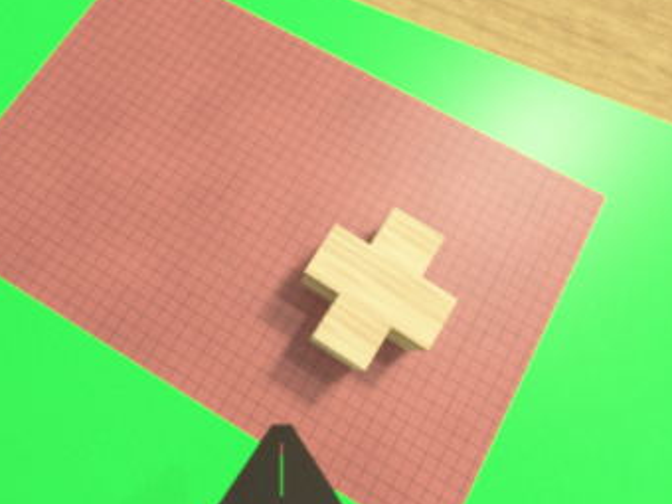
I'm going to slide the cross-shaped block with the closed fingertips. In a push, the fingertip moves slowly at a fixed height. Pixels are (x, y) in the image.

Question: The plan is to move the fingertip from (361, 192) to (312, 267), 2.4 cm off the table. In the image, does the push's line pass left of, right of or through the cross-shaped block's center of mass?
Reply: Left of it

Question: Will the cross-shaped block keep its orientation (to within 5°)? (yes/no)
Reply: no
